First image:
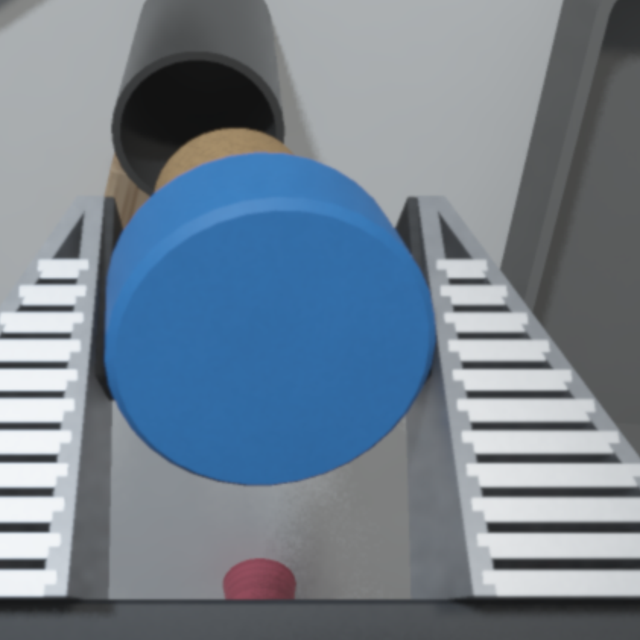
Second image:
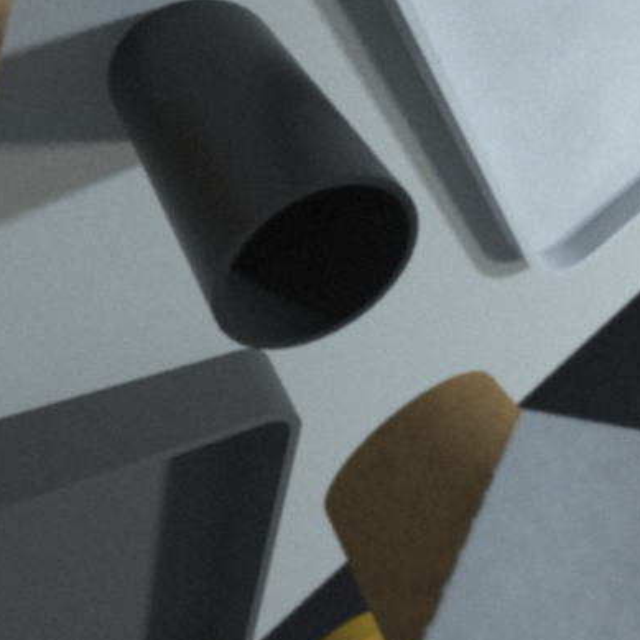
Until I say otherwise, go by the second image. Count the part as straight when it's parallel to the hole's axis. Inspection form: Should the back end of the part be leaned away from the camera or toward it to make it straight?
The back end should be leaned 7° toward the camera.

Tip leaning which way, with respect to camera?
Toward the camera.

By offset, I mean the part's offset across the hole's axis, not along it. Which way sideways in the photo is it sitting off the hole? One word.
left

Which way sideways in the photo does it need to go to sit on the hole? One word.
right

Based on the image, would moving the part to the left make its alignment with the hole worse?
Yes

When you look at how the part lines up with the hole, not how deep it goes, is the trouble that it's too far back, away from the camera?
Yes

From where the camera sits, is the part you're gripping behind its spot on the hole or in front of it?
Behind

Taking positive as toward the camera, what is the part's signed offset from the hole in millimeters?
-5.2 mm
